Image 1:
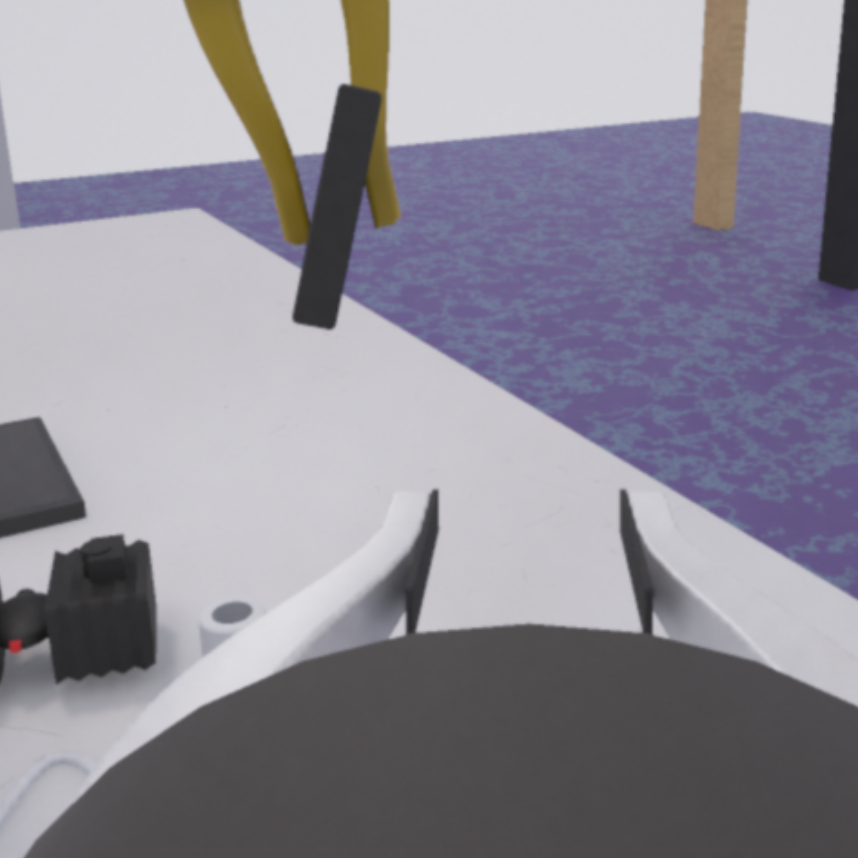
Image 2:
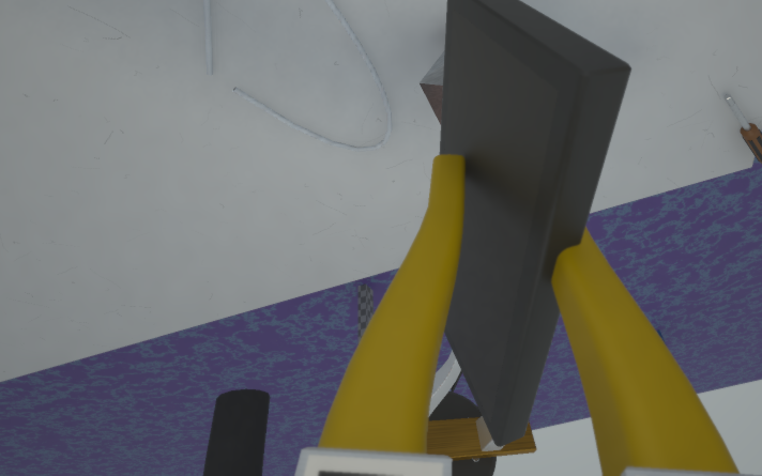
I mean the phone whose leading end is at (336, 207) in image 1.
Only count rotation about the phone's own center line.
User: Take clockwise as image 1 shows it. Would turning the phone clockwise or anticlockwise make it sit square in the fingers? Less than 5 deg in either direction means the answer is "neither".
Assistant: Anticlockwise
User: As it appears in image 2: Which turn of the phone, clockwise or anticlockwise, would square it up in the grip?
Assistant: Clockwise
